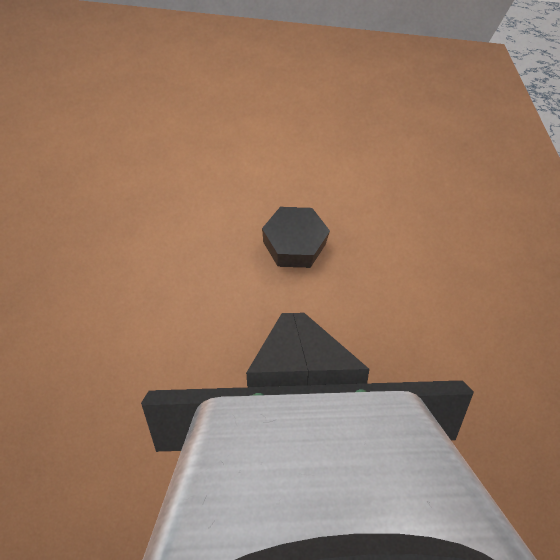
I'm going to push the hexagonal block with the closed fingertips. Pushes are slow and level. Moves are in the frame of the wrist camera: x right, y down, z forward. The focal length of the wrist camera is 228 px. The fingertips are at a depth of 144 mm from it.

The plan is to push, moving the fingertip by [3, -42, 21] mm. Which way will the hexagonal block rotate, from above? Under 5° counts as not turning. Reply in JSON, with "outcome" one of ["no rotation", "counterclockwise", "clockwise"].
{"outcome": "no rotation"}

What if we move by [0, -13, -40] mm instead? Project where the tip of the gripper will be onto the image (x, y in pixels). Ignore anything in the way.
[297, 305]

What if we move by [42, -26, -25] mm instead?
[375, 277]

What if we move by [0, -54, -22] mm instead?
[295, 225]

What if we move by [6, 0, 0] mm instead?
[302, 319]

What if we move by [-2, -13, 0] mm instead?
[289, 299]
